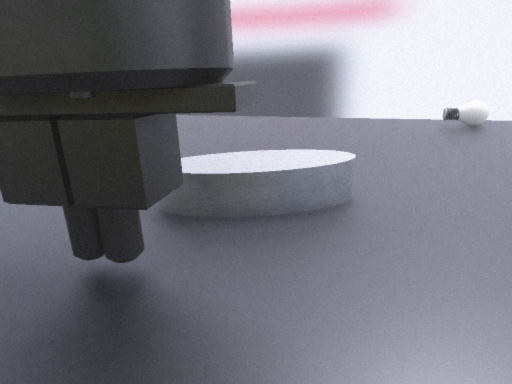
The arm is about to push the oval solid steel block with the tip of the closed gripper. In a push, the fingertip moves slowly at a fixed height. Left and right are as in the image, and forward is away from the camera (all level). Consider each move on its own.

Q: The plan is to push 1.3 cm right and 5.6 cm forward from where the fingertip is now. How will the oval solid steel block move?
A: It slides, and turns clockwise by about 20° (seen from above).

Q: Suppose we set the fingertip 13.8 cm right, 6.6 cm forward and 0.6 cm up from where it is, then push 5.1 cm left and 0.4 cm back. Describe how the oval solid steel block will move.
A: It slides along with almost no turn.
